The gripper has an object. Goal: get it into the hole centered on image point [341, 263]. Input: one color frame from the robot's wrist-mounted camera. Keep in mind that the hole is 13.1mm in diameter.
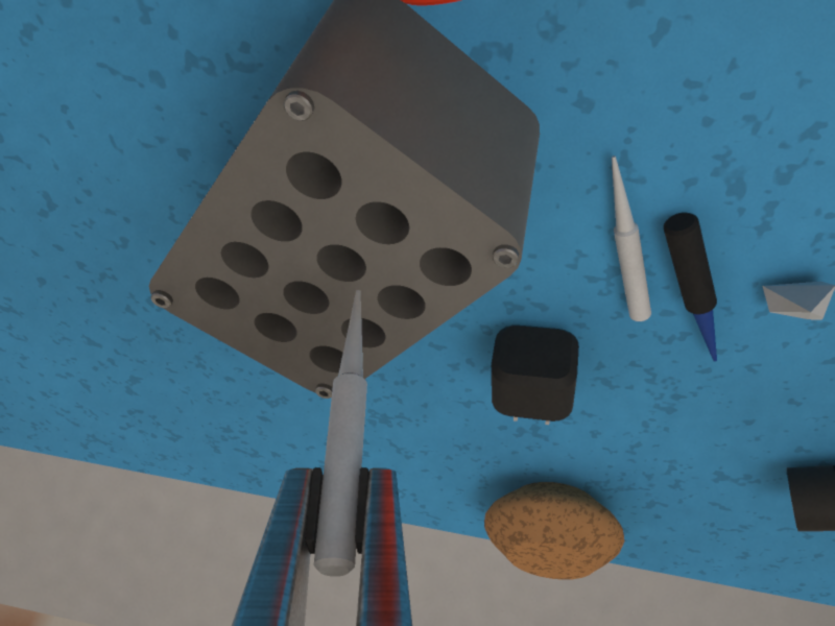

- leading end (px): (358, 291)
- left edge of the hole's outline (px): (317, 254)
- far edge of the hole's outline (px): (335, 279)
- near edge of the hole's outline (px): (347, 247)
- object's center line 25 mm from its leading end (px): (350, 376)
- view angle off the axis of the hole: 47.9°
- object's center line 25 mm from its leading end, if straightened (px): (328, 373)
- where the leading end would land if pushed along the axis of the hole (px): (369, 260)

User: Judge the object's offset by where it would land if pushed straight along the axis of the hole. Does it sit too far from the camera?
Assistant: No.

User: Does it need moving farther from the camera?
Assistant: Yes.

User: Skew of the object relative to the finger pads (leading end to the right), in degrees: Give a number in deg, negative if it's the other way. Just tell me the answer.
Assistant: 0.0

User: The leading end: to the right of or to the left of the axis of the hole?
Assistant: right
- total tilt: 11.3°
